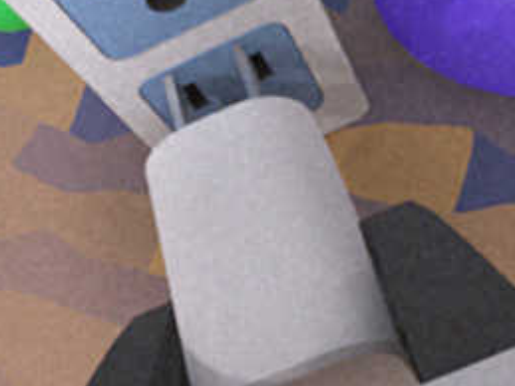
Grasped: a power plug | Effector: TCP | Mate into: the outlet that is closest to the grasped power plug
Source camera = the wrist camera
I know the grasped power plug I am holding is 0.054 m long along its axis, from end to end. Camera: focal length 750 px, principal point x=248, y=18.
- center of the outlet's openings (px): x=237, y=96
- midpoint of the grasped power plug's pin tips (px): x=218, y=84
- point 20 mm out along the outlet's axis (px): x=268, y=190
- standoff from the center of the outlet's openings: 0.2 mm
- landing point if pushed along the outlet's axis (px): x=218, y=83

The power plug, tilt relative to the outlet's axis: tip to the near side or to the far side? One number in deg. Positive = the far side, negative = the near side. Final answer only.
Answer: 0.0

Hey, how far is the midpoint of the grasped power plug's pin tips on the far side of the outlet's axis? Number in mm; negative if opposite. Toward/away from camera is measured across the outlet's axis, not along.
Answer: -5.3

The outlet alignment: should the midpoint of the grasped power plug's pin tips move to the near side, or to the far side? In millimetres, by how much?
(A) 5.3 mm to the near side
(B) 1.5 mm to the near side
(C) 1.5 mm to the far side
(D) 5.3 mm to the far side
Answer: D

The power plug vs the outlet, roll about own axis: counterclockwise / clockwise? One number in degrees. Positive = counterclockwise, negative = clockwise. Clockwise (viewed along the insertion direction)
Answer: -1.6
